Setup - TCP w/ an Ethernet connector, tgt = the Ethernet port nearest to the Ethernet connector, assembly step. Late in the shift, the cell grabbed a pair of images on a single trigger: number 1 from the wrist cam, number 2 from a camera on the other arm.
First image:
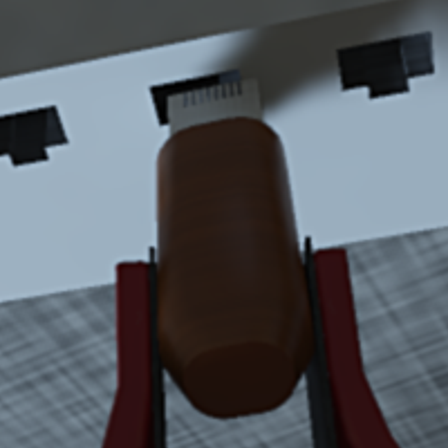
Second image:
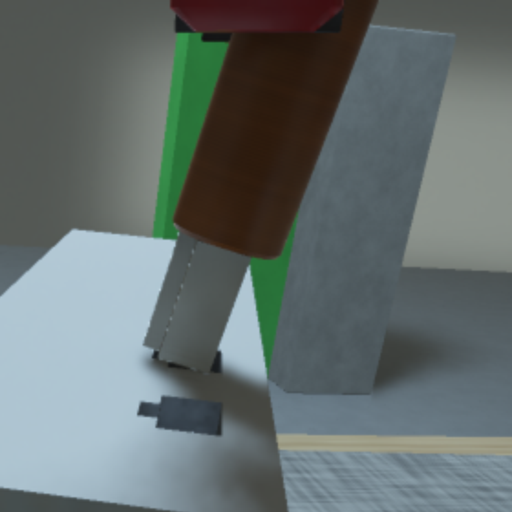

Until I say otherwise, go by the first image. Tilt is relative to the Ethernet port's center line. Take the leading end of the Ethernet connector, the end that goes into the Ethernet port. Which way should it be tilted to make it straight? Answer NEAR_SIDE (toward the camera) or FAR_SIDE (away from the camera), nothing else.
NEAR_SIDE
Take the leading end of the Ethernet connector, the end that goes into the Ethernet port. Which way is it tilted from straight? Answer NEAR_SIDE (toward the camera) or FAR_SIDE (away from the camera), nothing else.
FAR_SIDE
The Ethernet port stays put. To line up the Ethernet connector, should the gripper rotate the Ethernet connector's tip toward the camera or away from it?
Rotate the tip 11° toward the camera.
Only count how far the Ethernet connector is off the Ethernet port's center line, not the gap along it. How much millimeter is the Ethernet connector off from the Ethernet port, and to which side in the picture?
2.3 mm to the right
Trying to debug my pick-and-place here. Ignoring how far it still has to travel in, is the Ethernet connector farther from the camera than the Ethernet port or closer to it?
Farther
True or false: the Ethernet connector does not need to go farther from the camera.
True
